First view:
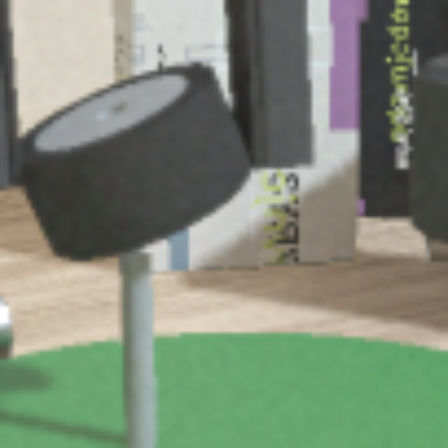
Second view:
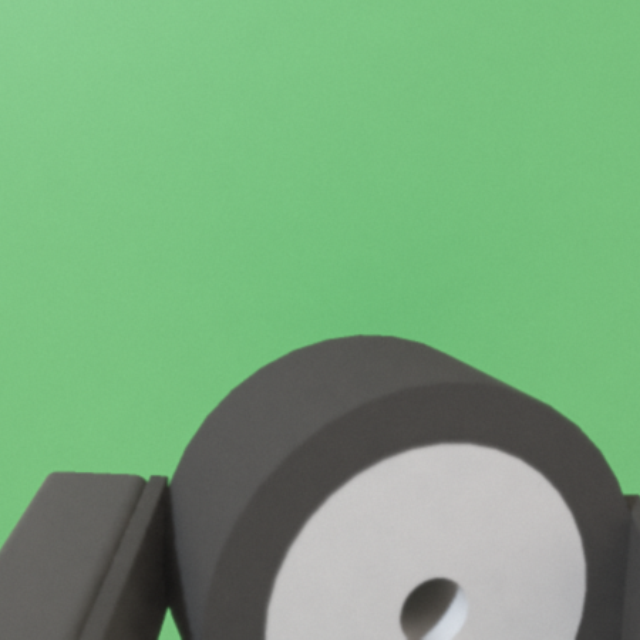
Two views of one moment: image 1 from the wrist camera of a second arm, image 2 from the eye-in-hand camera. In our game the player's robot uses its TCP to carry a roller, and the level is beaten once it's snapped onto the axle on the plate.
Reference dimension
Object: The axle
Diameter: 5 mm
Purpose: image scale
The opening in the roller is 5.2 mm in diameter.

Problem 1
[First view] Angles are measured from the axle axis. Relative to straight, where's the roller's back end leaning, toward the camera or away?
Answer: It's leaning toward the camera.
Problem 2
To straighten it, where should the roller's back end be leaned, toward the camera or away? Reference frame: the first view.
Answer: It should be leaned away from the camera.
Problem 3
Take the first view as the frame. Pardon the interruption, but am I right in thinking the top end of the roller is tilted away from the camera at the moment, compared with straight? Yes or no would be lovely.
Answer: No
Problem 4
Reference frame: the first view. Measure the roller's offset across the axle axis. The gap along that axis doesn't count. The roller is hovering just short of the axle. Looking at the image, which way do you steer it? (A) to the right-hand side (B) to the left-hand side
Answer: B
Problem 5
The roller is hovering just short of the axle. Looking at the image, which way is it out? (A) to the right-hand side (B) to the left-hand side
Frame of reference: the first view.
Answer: A
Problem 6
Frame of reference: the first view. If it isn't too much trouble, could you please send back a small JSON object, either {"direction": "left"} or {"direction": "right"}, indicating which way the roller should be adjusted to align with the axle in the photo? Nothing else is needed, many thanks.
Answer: {"direction": "left"}
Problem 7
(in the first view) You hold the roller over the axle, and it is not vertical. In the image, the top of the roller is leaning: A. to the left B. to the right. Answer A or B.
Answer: A
